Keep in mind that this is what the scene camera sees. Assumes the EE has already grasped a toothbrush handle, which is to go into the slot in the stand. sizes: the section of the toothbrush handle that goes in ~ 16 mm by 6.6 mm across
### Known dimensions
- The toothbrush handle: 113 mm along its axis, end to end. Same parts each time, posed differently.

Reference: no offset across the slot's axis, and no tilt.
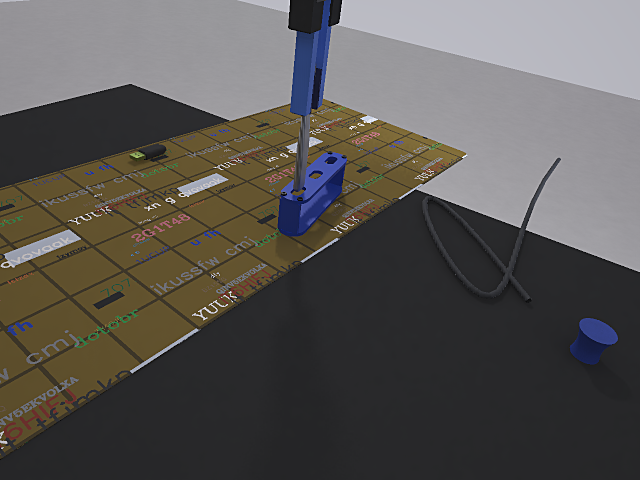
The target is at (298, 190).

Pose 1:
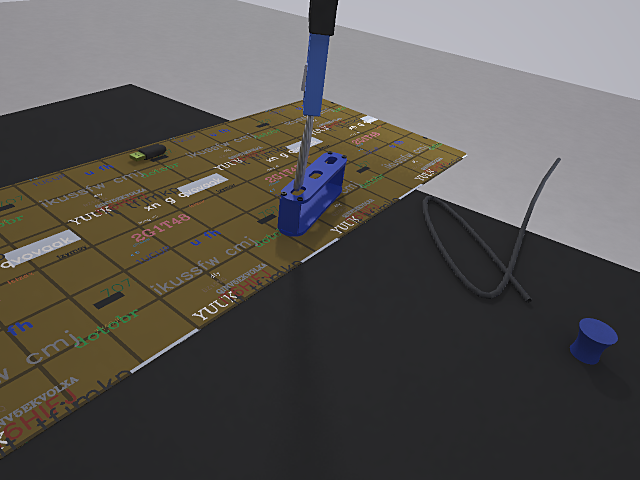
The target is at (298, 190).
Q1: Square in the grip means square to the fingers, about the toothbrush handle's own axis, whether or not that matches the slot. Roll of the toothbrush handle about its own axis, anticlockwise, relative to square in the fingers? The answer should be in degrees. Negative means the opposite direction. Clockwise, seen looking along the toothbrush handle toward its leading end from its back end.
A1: -16

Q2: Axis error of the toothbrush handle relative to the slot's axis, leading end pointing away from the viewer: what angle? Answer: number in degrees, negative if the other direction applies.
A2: -2

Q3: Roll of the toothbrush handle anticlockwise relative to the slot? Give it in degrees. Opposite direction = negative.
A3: 10
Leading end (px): (297, 189)
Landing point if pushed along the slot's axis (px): (297, 189)
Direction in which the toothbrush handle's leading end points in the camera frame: [-0.18, 0.82, 0.54]
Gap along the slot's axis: 0.4 mm

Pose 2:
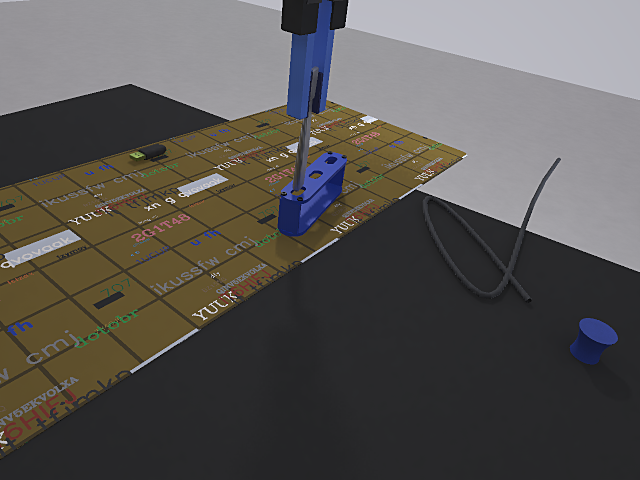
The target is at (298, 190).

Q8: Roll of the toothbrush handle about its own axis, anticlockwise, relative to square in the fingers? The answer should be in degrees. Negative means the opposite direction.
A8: 13

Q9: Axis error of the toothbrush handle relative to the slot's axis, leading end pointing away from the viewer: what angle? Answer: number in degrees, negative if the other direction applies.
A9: 5

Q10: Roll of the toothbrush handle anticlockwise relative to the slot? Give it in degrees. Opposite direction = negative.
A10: 1
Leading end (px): (297, 189)
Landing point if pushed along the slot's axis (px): (297, 189)
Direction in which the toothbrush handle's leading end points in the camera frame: [-0.14, 0.76, 0.63]
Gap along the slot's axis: 0.5 mm

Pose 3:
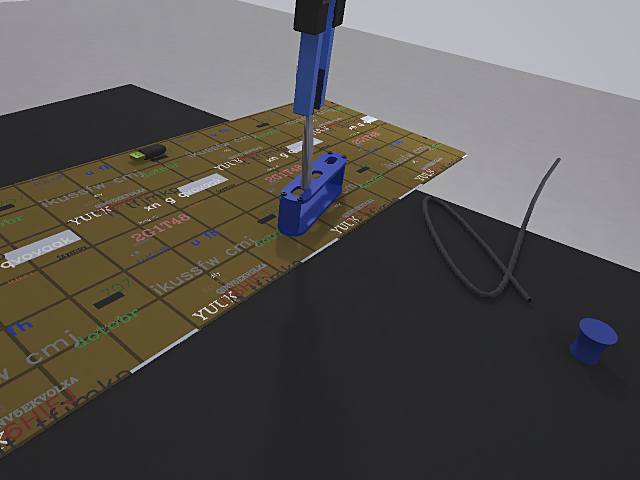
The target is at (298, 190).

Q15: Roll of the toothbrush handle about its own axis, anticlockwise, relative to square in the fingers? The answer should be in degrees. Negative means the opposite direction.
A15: 1

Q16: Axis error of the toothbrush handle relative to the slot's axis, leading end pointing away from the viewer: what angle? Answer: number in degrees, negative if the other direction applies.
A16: 1

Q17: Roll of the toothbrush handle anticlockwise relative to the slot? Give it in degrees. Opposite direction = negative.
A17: 3
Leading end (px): (305, 188)
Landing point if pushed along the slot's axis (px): (305, 189)
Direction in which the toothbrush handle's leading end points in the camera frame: [-0.06, 0.82, 0.58]
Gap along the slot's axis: 0.4 mm

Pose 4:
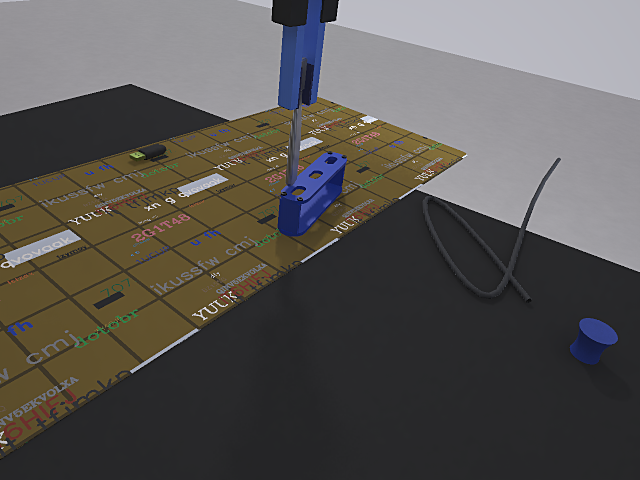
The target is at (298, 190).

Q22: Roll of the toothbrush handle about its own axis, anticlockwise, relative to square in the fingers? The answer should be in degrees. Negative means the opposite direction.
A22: 15

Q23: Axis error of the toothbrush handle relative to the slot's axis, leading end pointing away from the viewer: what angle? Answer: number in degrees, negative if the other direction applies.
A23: 0

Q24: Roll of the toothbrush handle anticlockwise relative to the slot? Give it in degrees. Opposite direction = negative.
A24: 0
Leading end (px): (290, 184)
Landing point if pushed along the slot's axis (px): (290, 186)
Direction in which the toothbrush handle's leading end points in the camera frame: [-0.12, 0.82, 0.56]
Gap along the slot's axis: 2.3 mm

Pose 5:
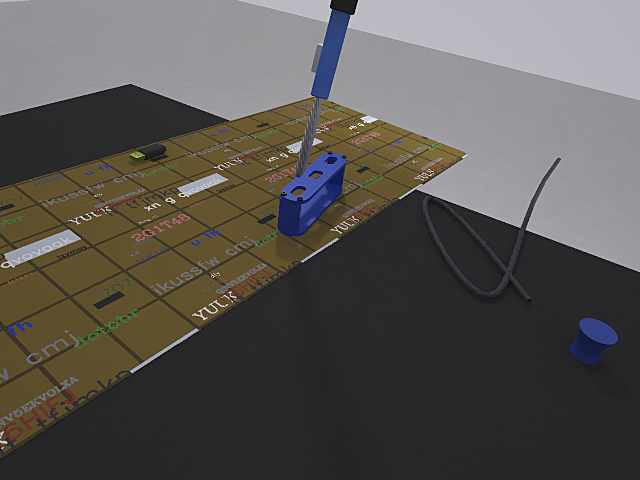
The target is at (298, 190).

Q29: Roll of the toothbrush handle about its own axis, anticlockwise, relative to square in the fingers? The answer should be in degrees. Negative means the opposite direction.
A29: -17

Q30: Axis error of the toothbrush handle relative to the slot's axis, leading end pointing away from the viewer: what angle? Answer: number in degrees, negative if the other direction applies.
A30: -3

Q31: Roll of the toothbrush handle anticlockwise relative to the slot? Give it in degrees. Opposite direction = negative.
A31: 3
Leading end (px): (298, 175)
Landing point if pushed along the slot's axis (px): (297, 192)
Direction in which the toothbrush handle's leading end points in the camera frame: [-0.25, 0.82, 0.51]
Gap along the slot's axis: 17.1 mm

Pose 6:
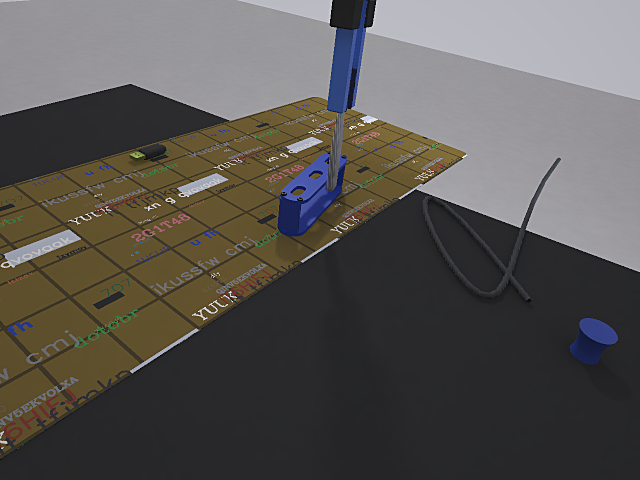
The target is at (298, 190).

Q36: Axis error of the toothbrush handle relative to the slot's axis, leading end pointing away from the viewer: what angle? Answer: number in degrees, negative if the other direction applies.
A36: -6
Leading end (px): (330, 190)
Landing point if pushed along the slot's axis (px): (330, 191)
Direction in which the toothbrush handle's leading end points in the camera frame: [-0.11, 0.87, 0.48]
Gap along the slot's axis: 1.2 mm

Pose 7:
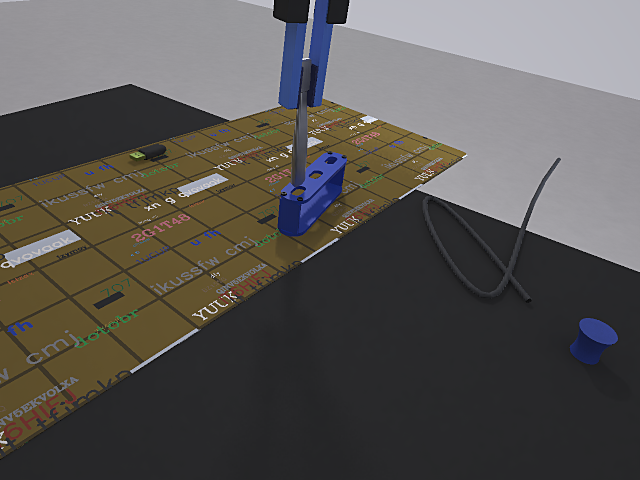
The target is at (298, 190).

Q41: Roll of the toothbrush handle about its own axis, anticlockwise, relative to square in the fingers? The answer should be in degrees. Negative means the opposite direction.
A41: 8

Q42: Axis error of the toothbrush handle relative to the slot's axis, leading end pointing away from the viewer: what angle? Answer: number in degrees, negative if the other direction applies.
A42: 2

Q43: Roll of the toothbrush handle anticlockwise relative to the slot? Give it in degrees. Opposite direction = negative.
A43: -20
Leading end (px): (297, 184)
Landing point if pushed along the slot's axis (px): (297, 189)
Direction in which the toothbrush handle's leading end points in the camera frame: [-0.08, 0.80, 0.60]
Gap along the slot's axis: 4.4 mm
